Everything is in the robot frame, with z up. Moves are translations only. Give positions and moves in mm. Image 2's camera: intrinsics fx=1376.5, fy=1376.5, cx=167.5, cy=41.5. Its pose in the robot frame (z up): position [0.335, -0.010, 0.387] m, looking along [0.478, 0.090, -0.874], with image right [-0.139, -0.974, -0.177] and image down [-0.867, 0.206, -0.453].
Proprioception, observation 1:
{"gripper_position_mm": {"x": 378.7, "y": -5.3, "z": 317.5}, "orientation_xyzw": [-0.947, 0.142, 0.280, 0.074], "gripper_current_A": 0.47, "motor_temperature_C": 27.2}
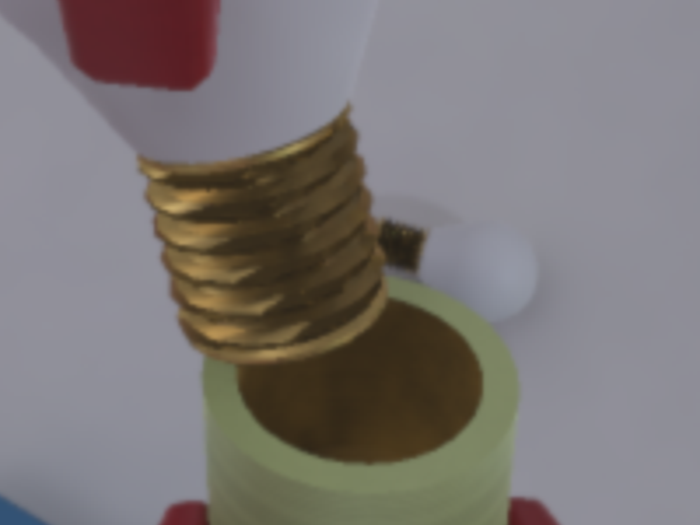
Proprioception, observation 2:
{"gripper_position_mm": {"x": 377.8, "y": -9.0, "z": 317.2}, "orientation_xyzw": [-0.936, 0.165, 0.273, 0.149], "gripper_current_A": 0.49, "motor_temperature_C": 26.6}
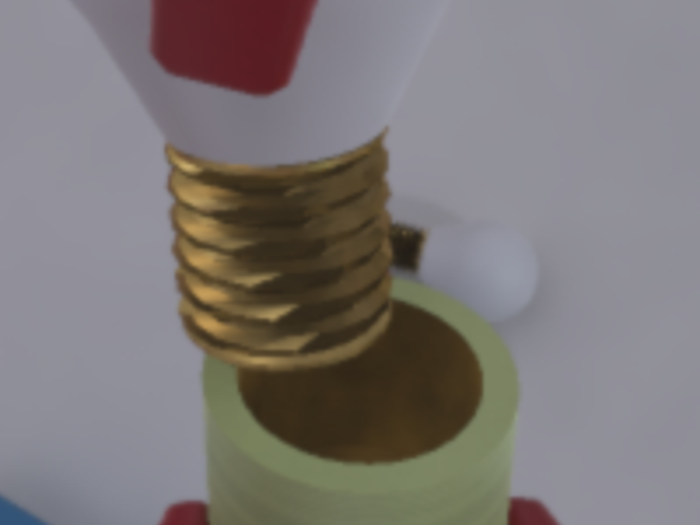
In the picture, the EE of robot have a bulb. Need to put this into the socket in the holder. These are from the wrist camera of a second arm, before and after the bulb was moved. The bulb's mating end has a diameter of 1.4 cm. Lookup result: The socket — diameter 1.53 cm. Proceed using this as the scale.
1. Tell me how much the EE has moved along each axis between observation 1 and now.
{"x": -0.9, "y": -3.7, "z": -0.3}
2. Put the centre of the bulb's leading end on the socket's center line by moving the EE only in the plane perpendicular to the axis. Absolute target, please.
{"x": 373.9, "y": -13.0, "z": 318.8}
